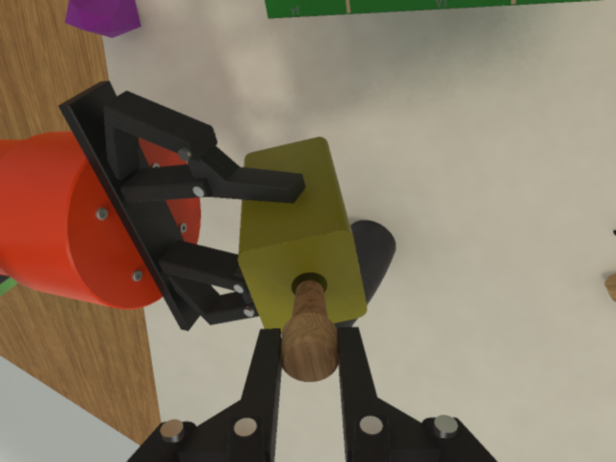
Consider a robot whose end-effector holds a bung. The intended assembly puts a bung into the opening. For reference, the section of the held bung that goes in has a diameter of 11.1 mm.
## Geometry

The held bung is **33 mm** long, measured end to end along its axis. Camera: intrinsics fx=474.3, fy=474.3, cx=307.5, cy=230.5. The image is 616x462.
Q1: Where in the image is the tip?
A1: (309, 291)

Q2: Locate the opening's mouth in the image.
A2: (309, 286)

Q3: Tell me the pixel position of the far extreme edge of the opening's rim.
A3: (310, 299)

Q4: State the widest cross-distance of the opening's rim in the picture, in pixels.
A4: 37 px

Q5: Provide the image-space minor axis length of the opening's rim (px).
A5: 27 px

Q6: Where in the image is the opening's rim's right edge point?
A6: (327, 284)

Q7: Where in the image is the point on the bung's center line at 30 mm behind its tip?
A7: (309, 354)

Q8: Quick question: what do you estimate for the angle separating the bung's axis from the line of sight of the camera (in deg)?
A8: 34°

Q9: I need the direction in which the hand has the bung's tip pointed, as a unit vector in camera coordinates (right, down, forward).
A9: [0.01, -0.44, 0.90]

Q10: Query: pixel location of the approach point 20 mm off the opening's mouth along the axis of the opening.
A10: (314, 332)

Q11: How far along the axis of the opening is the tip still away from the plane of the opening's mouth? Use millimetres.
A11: 2.9 mm

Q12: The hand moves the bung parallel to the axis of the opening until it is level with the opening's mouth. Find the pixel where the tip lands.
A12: (309, 285)

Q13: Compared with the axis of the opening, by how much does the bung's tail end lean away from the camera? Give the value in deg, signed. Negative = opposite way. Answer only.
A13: -10

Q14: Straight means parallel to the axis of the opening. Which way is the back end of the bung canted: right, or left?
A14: It's canted left.

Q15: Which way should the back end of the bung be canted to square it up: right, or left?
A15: It should be canted right.
